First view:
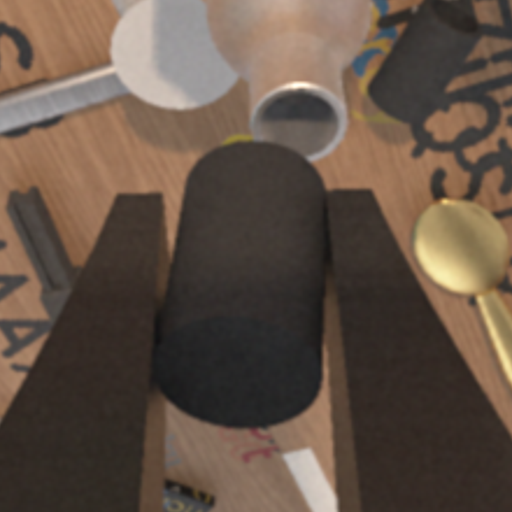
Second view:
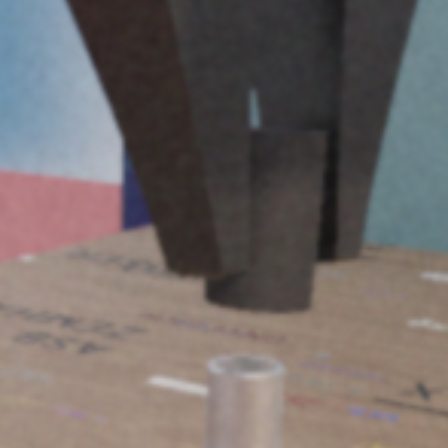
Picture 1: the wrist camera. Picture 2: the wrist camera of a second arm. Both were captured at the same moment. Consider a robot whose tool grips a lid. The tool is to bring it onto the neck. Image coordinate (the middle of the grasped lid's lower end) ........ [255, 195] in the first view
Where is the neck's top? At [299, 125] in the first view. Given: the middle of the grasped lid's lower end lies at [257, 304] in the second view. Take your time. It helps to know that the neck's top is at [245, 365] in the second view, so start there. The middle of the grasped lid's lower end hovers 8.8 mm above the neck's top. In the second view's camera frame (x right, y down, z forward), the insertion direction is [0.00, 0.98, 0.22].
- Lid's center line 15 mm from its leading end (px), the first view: [247, 278]
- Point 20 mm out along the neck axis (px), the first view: [307, 223]
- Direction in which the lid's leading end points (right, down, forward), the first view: [0.08, -0.64, 0.76]
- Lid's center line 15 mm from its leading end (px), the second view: [264, 216]
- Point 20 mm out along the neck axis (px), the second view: [249, 248]
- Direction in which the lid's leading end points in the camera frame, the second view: [-0.05, 0.99, 0.15]
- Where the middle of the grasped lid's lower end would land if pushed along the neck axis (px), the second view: [255, 354]
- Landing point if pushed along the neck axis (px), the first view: [254, 154]
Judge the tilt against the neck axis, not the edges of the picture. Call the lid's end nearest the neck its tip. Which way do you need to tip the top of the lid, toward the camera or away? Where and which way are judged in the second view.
toward
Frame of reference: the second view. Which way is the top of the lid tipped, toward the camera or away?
away
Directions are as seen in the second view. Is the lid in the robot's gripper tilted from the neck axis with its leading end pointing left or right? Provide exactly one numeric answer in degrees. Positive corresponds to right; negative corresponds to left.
-3
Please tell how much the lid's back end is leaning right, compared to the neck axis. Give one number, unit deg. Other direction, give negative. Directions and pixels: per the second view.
3
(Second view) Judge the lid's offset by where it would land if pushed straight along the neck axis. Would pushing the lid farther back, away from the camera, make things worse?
Yes
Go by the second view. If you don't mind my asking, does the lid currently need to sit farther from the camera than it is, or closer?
closer
